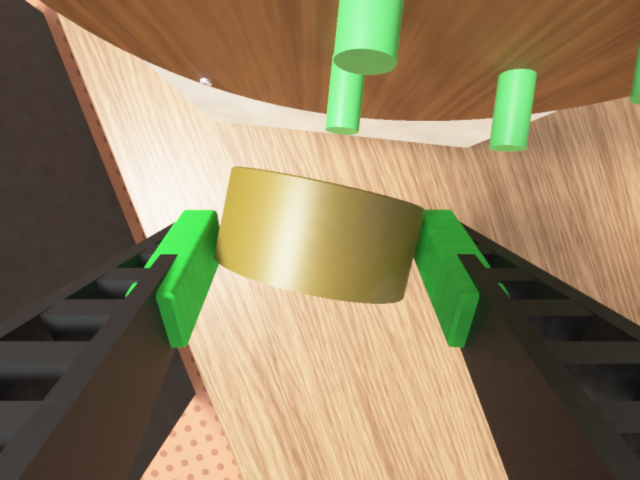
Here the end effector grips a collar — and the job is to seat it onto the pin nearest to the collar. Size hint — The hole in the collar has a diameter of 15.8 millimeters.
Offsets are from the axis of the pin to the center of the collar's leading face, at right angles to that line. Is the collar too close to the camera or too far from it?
Too close

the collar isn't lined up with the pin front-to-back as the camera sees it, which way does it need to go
back, away from the camera

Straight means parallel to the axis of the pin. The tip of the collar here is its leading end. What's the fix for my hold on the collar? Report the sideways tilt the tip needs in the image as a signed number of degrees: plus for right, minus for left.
-6°

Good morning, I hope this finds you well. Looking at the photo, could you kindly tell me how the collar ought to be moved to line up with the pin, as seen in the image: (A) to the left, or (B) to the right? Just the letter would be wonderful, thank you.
B
